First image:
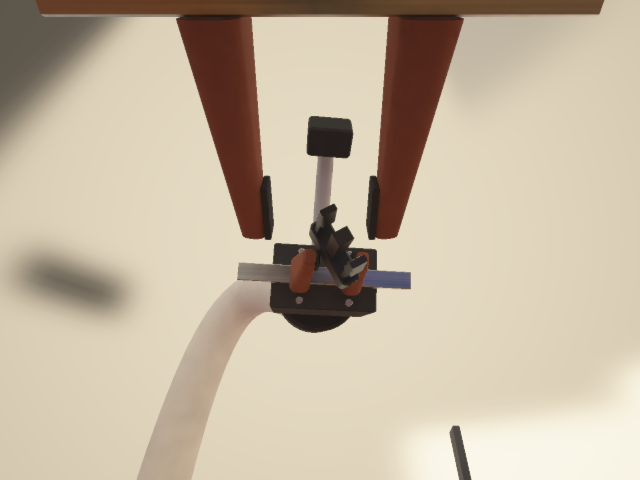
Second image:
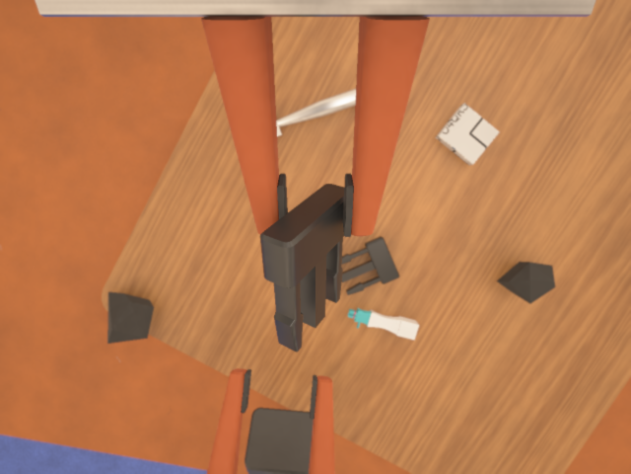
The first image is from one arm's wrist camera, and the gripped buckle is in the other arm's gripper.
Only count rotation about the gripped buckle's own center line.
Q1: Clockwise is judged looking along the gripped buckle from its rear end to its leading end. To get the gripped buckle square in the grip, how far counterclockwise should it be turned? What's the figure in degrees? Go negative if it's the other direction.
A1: 31
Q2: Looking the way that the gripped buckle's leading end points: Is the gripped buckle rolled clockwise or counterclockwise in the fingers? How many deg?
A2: 31° clockwise
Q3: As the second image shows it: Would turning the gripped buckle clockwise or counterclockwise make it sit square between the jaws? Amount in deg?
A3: 31° counterclockwise
